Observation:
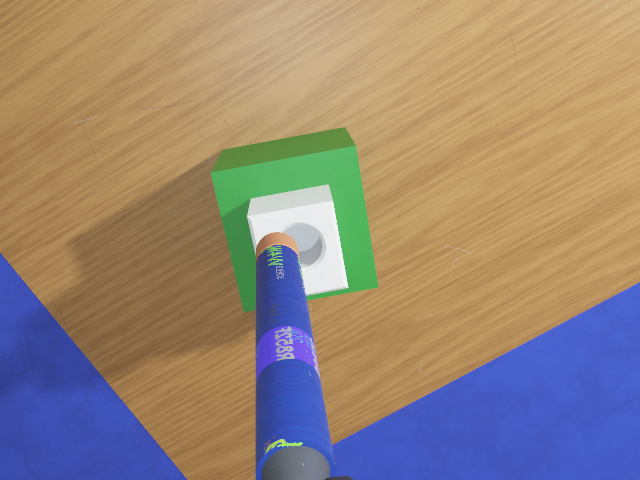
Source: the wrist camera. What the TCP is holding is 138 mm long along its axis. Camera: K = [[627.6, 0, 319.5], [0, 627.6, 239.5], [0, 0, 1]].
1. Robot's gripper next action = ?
Swing the held piece's rear end 3° to the left, pivoting on its leading end. Shift the held piece 0.0084 m to the right and 0.0014 m away from the viewer. Then push it straight in.
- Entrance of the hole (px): (299, 247)
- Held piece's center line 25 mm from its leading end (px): (279, 278)
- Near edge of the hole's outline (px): (299, 225)
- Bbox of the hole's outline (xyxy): [276, 226, 322, 269]
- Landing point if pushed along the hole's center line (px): (277, 244)
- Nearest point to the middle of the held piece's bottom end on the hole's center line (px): (299, 254)
